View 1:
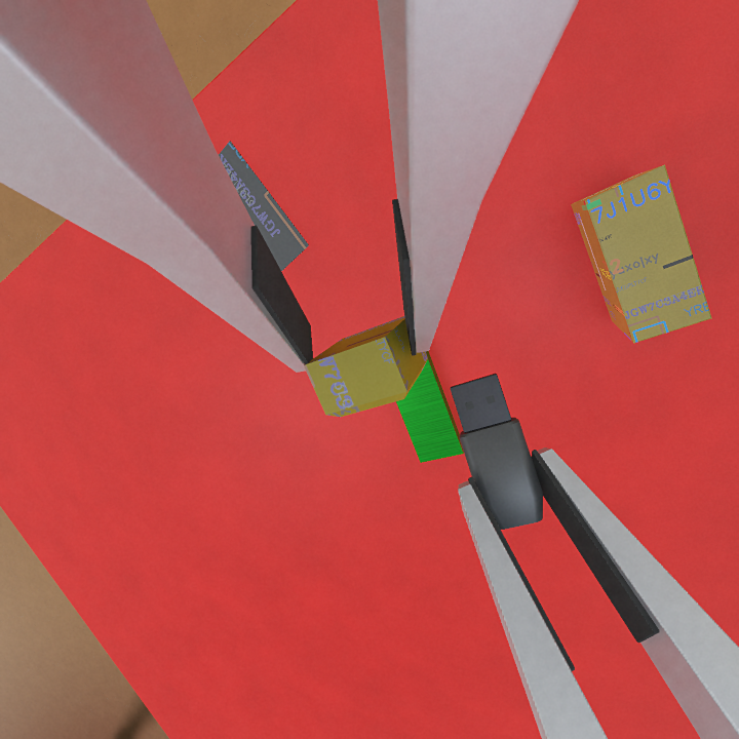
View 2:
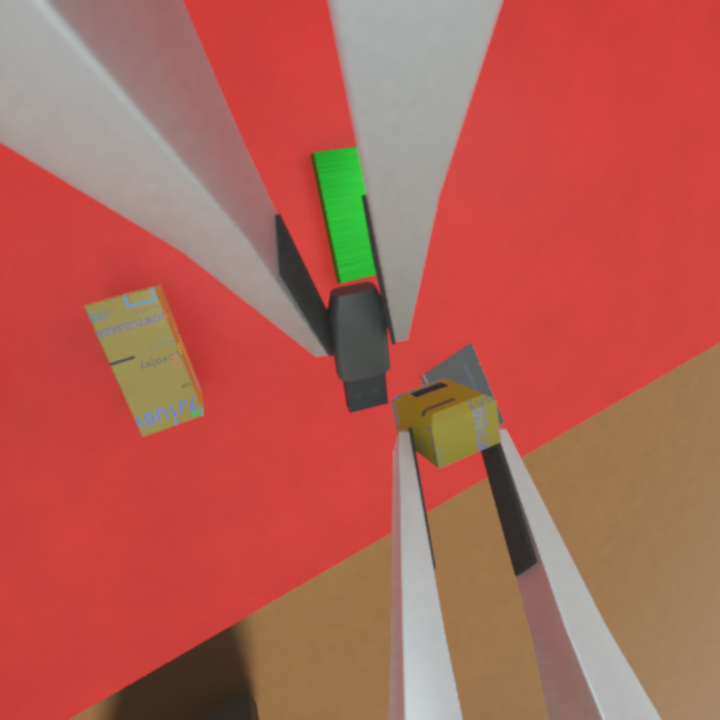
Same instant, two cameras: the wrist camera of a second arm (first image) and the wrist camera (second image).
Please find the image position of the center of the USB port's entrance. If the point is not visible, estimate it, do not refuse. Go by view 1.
x=389, y=385

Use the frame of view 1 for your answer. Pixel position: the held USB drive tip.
x=472, y=380

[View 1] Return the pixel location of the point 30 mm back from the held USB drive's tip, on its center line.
x=510, y=495

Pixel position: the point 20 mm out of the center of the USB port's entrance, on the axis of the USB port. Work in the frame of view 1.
x=415, y=447

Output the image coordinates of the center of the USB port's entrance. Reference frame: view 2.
x=428, y=389

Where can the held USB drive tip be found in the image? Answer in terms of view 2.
x=367, y=404

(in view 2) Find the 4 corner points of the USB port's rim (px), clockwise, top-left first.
x=408, y=393, x=440, y=382, x=449, y=385, x=416, y=397

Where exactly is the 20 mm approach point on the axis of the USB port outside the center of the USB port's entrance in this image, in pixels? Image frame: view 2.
x=419, y=330

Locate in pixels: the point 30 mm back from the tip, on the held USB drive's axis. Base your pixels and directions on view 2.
x=356, y=312

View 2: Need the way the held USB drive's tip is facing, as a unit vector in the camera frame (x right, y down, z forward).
[0.11, 0.85, 0.51]

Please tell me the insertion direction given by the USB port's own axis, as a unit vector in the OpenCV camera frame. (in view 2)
[0.20, 0.94, 0.28]

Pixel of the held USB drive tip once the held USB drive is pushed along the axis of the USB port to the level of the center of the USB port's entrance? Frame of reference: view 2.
x=370, y=416

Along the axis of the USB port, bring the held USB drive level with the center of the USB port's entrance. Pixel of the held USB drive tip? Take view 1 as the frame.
x=467, y=365

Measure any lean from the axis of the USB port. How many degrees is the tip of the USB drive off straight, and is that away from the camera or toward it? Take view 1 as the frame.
15°, away from the camera

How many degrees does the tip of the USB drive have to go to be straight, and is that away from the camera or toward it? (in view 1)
15°, toward the camera

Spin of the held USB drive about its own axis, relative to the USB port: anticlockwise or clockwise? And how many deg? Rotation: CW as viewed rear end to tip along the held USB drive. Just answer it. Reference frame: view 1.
clockwise, 10°

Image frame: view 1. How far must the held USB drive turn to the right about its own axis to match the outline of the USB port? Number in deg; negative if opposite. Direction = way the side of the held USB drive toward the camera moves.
-10

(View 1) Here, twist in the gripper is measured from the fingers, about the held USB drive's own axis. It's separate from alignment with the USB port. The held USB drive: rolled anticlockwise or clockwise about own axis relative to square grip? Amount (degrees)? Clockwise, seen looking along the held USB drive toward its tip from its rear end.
anticlockwise, 14°

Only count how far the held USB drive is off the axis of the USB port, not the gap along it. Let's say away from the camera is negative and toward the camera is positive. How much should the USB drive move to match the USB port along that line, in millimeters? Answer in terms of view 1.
-10.5 mm

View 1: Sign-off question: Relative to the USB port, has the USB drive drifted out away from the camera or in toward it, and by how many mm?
In toward the camera, 10.5 mm

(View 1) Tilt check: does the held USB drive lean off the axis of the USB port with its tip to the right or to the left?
right

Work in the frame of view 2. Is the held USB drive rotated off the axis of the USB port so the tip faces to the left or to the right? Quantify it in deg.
left, 5°

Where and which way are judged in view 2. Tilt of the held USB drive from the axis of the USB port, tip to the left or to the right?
left
